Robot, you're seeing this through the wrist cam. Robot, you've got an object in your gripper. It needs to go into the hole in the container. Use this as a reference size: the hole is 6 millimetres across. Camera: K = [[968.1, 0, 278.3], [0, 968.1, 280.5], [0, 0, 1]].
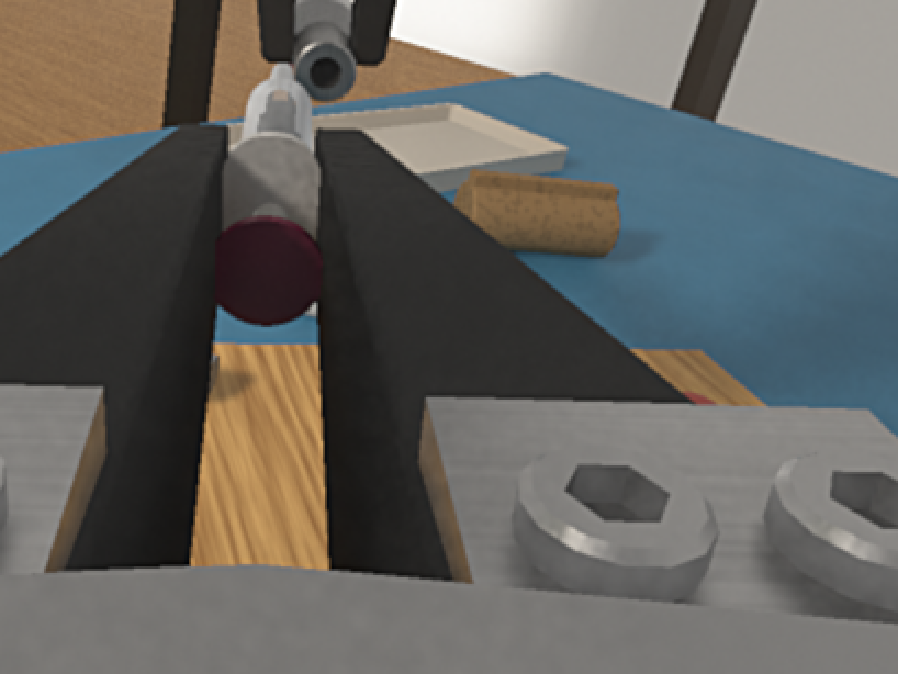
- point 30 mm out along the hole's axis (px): (333, 116)
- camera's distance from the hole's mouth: 18.2 cm
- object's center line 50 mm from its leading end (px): (274, 168)
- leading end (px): (282, 74)
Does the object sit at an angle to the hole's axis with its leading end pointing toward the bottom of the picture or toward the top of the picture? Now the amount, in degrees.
up, 2 degrees
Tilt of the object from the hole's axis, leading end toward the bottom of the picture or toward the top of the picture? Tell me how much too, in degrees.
up, 2 degrees
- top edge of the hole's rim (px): (325, 56)
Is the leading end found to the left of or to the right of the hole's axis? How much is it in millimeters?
left, 7.9 mm
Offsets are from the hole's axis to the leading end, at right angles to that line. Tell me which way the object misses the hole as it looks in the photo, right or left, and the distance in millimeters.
Left, 7.9 millimeters
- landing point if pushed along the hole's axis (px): (282, 71)
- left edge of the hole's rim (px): (309, 73)
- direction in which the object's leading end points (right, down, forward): [0.03, -0.45, 0.89]
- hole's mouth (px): (325, 73)
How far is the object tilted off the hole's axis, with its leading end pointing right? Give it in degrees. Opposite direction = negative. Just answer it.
1
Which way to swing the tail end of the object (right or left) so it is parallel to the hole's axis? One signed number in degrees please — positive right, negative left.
1
